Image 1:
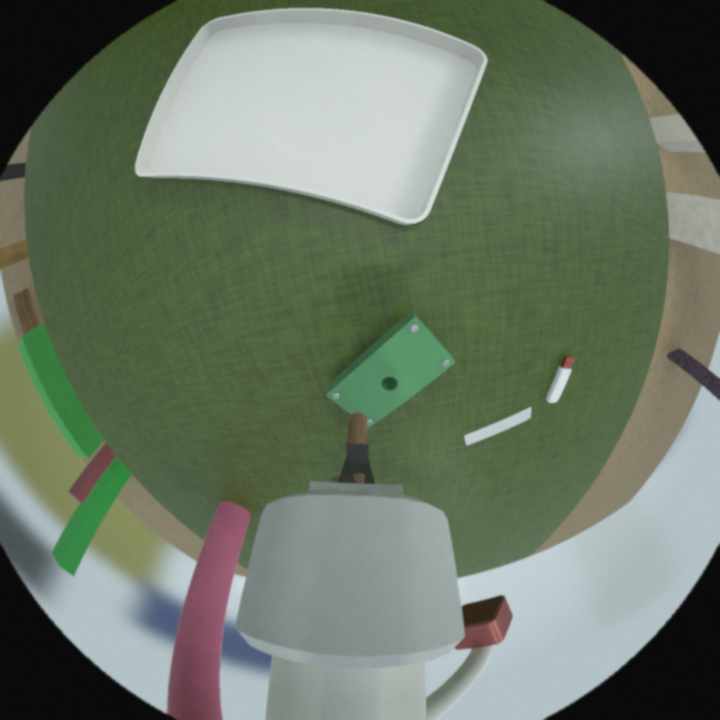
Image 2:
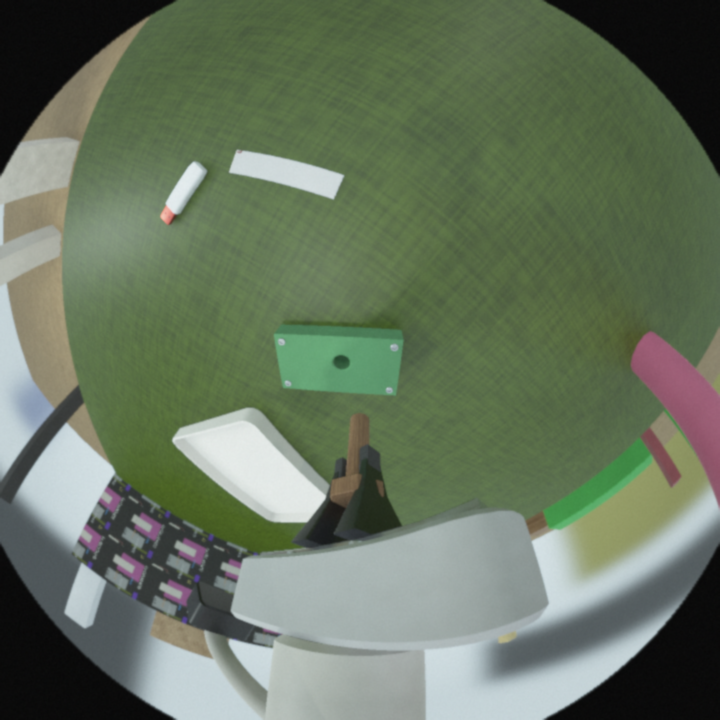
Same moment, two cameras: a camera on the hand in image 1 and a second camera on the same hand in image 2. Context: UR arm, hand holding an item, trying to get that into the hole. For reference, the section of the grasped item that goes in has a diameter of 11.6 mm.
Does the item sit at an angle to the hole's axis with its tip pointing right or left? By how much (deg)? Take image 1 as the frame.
0 degrees
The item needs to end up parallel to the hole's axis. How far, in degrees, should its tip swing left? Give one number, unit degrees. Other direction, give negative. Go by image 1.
0
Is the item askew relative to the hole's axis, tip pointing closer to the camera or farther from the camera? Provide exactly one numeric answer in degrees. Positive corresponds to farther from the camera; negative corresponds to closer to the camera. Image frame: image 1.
-3
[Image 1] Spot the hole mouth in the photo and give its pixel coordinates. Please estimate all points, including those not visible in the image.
(389, 384)
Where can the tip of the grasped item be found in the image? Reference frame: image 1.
(357, 419)
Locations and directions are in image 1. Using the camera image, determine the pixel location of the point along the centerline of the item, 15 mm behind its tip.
(356, 437)
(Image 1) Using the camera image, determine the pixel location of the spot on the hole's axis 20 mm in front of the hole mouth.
(391, 400)
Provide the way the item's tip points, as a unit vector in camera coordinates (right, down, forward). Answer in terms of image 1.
[0.03, -0.51, 0.86]
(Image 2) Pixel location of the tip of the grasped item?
(359, 420)
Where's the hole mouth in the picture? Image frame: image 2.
(341, 363)
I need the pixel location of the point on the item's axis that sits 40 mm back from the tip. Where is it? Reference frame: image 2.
(357, 474)
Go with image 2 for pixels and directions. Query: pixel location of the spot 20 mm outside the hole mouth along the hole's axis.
(337, 380)
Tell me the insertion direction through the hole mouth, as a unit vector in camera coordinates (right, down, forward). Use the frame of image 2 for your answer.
[0.06, -0.53, 0.84]
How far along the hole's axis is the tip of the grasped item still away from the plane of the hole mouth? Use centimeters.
3.88 cm
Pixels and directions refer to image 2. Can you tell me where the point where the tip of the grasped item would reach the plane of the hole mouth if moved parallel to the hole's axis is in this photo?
(363, 381)
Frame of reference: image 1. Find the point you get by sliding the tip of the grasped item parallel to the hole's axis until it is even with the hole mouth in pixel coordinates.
(359, 384)
